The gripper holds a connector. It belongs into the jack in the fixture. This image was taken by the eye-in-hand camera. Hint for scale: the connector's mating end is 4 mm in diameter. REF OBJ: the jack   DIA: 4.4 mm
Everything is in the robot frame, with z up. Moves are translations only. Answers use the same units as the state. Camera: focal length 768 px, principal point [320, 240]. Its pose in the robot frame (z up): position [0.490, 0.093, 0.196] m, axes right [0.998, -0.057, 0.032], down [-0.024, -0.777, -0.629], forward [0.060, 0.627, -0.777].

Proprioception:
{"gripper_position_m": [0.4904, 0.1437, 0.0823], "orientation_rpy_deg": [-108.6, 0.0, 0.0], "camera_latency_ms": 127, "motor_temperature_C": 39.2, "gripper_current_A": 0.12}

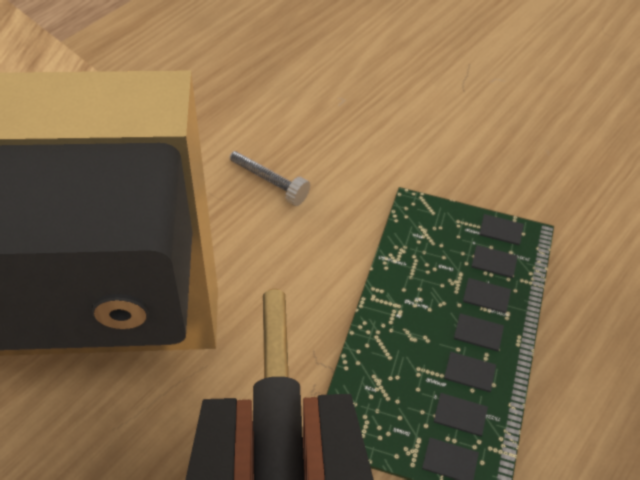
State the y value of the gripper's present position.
0.1437 m
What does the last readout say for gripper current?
0.12 A
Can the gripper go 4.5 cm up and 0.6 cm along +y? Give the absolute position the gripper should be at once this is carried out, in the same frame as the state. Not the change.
[0.4904, 0.1497, 0.1273]
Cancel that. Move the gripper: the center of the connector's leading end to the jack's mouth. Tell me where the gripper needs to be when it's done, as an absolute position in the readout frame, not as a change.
[0.4591, 0.1543, 0.0609]
